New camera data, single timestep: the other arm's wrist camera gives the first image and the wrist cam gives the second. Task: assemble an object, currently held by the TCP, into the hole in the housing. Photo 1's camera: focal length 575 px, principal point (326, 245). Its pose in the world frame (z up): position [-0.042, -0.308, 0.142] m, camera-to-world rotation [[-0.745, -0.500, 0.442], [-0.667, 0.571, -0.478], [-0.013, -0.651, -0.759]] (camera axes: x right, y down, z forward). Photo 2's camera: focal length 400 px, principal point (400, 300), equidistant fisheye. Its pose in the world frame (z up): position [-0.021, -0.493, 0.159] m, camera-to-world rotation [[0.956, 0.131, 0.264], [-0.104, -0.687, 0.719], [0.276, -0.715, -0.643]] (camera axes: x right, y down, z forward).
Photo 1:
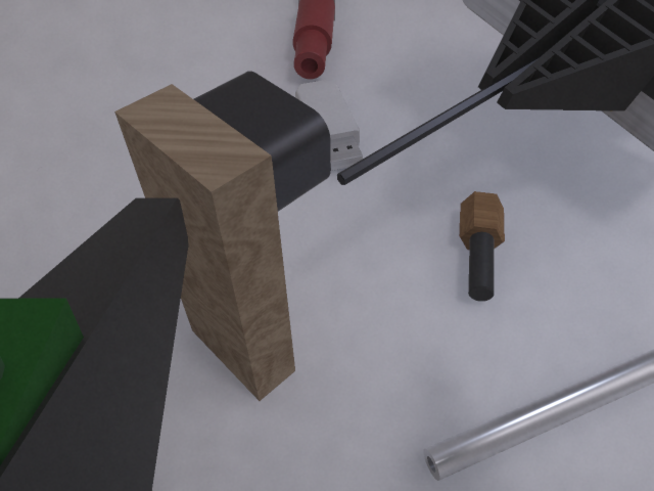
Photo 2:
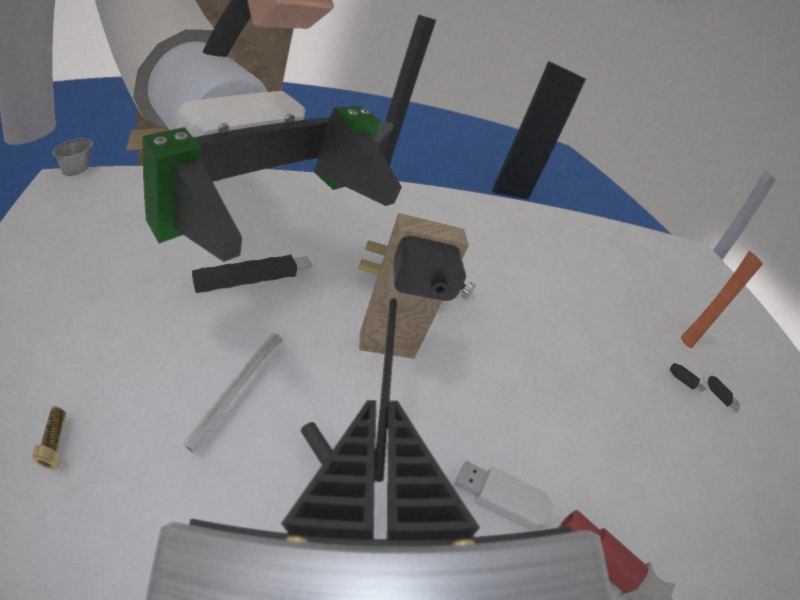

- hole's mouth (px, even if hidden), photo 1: (287, 111)
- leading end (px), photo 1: (340, 179)
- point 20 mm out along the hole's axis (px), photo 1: (351, 75)
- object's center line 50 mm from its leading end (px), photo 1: (492, 90)
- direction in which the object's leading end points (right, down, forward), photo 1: [-0.78, 0.50, -0.39]
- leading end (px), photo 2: (393, 300)
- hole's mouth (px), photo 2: (439, 289)
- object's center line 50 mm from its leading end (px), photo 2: (384, 405)
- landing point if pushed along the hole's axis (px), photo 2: (393, 300)
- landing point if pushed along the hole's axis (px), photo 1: (339, 180)
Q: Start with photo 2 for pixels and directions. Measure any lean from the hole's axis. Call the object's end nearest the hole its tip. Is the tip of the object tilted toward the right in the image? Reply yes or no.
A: yes
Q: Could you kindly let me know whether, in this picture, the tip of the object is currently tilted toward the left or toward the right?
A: The tip is tilted toward the right.
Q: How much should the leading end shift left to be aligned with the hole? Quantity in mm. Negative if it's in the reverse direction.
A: -18.6
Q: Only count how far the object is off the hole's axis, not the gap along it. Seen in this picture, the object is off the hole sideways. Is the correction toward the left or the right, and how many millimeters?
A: Toward the right, 18.6 mm
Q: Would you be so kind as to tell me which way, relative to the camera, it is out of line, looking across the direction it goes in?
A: Away from the camera
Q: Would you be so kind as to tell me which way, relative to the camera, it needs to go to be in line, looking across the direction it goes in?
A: Toward the camera
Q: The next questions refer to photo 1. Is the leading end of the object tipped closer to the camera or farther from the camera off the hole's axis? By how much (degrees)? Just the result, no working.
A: farther, 4°
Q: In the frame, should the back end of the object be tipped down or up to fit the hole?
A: up
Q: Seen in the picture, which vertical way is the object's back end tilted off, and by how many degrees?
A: Down, 3°
